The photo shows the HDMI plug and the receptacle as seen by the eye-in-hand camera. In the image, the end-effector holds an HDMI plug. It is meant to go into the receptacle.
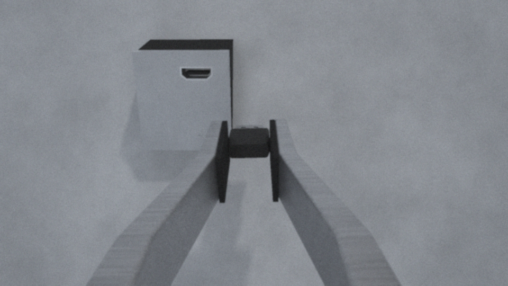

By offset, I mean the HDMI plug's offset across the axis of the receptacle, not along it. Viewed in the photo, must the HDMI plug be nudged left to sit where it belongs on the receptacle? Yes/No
Yes

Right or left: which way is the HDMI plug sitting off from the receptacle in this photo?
right

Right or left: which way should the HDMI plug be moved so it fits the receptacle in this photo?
left

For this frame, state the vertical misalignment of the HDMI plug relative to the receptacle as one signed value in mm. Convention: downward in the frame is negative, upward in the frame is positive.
-27.7 mm

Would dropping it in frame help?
No

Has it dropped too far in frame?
Yes
